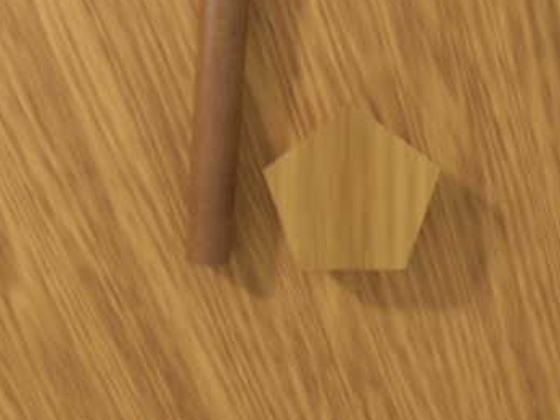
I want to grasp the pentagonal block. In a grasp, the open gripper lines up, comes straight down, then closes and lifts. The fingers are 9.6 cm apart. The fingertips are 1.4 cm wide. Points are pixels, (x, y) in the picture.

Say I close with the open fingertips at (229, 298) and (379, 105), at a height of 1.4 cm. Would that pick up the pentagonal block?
Yes.
